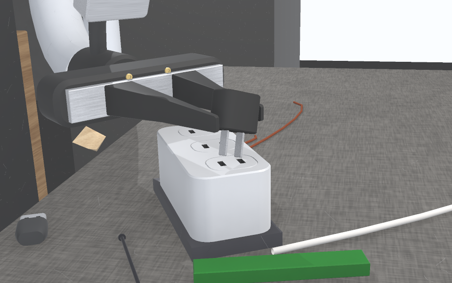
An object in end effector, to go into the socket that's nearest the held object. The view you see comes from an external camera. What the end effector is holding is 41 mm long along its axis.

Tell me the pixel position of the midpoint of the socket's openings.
(231, 162)
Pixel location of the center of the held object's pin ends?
(230, 156)
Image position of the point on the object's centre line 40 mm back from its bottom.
(236, 93)
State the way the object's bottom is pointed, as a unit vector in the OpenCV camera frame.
[-0.10, 0.99, -0.04]
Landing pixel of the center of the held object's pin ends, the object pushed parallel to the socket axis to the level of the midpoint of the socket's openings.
(230, 160)
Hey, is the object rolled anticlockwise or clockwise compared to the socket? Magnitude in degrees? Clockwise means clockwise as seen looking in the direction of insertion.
Anticlockwise, 21°
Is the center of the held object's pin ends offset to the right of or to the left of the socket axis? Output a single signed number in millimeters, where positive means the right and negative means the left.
-0.5
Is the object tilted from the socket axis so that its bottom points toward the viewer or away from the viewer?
Toward
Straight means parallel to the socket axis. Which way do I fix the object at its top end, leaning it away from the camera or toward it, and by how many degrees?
Toward the camera, 20°
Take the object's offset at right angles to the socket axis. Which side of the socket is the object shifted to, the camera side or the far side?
The far side, 3.2 mm.
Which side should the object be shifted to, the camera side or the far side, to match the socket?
The camera side, 3.2 mm.
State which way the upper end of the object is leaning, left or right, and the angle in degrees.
Right, 7 degrees
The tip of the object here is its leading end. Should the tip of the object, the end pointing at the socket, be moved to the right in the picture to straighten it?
Yes
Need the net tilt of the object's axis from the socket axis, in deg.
21°
